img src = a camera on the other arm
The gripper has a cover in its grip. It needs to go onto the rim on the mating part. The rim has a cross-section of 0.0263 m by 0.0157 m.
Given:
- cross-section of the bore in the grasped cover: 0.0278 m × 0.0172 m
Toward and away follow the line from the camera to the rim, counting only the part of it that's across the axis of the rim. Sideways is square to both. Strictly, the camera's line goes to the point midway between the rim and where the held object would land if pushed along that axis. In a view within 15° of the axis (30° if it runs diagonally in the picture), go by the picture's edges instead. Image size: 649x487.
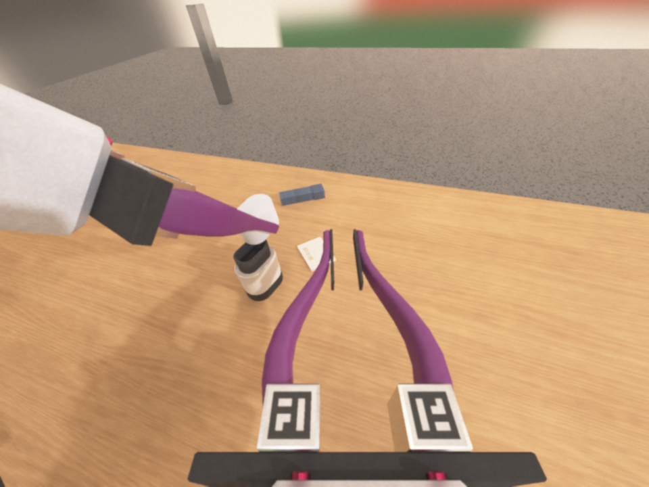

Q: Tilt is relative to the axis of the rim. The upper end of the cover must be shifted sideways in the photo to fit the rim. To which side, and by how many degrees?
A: Right, 5°

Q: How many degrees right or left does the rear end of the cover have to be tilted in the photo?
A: 5° right.

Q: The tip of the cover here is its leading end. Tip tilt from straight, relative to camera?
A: 4° away from the camera.

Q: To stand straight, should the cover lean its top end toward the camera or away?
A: away

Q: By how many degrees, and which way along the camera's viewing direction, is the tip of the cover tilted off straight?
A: 4° away from the camera

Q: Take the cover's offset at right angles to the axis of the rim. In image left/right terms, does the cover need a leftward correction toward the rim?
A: Yes

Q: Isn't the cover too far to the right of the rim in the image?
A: Yes

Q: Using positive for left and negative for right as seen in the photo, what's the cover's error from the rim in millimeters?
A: -11.8 mm

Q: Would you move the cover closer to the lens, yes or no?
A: Yes

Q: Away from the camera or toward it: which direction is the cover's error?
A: Away from the camera.
